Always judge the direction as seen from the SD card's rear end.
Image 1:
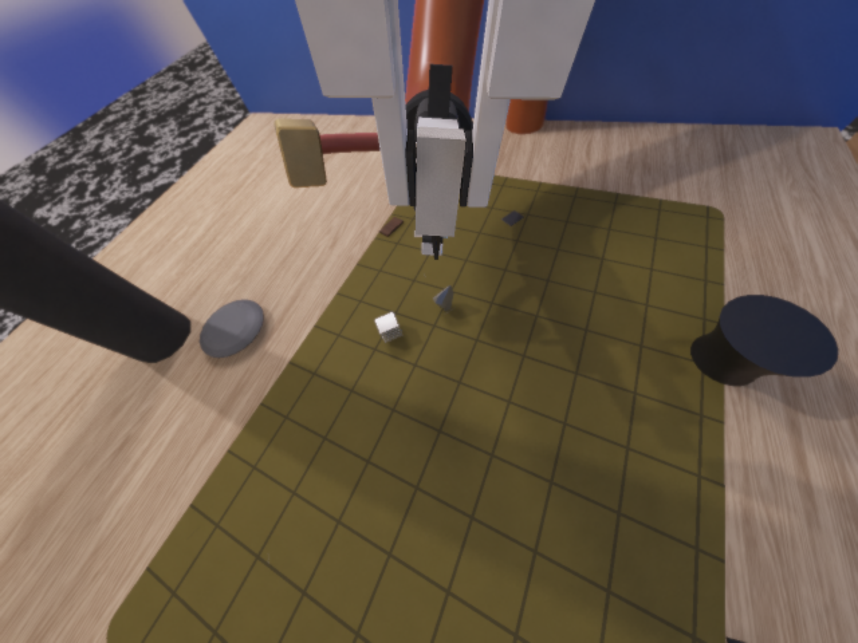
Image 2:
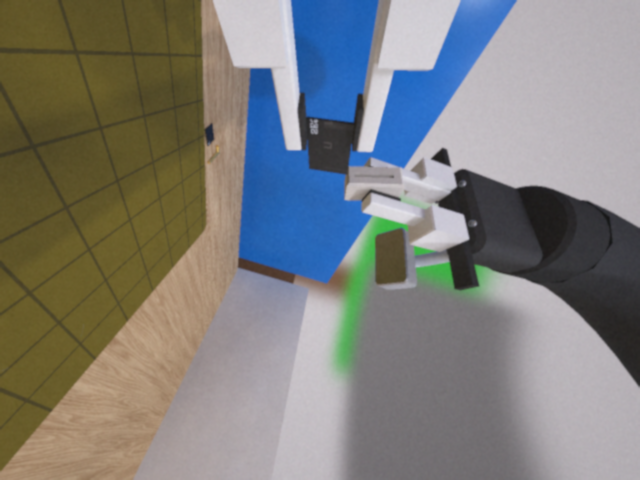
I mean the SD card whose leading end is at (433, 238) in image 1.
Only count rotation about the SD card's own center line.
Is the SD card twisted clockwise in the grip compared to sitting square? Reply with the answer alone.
yes
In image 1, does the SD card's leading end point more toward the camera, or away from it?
toward
